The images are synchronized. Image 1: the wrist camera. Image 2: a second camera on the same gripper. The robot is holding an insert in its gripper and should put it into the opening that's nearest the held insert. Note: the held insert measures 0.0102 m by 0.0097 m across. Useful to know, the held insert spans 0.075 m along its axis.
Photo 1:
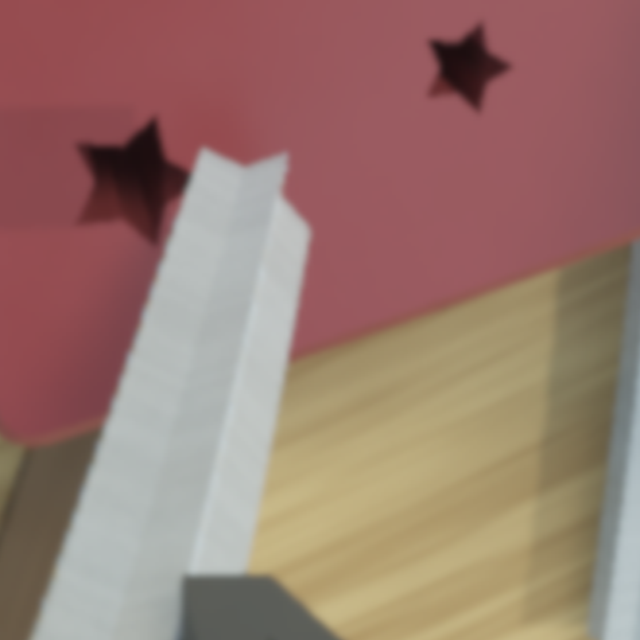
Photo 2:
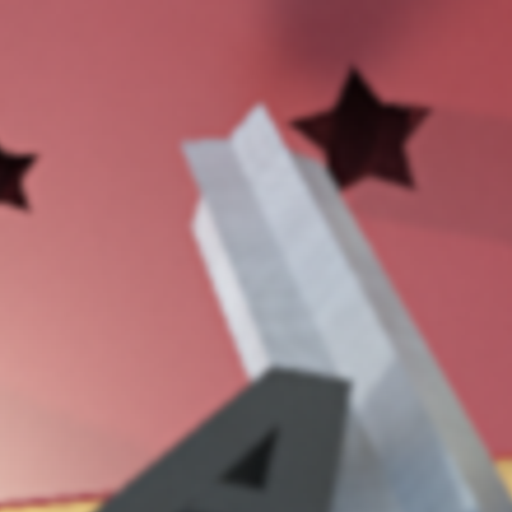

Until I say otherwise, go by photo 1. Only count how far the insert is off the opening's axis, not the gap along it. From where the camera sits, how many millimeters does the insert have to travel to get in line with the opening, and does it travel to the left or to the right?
7.4 mm, to the left
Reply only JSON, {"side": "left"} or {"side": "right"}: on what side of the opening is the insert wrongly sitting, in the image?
{"side": "right"}
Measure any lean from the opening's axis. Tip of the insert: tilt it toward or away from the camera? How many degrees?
Away, 3°
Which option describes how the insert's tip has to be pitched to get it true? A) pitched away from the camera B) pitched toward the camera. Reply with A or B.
A
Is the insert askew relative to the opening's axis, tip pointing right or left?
Right
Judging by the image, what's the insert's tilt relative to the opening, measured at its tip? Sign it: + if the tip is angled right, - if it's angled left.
14°
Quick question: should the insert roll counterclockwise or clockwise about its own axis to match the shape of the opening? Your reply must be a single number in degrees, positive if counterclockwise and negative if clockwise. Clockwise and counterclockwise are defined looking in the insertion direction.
19
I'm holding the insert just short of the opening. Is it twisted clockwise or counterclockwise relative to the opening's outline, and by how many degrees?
Clockwise, 19 degrees.
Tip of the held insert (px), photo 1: (242, 205)
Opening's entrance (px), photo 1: (134, 182)
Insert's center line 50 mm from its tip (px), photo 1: (141, 581)
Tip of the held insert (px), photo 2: (247, 174)
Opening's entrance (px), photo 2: (363, 137)
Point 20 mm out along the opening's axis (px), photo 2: (341, 237)
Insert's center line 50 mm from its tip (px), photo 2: (363, 421)
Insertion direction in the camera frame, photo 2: [0.01, -0.34, 0.94]
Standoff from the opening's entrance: 10.0 mm
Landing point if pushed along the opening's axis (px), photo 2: (262, 127)
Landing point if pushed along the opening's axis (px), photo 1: (228, 171)
